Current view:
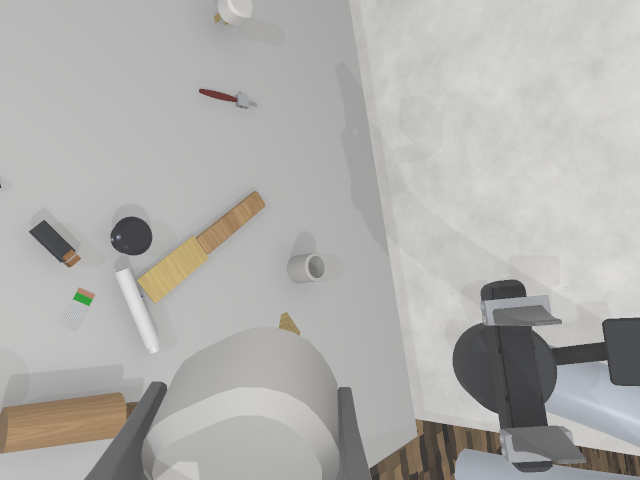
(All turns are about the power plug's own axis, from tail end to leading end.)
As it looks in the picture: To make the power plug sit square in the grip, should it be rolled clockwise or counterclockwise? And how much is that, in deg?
Clockwise, 31°

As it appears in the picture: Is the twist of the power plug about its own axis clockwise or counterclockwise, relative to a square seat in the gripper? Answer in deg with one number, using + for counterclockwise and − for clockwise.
31
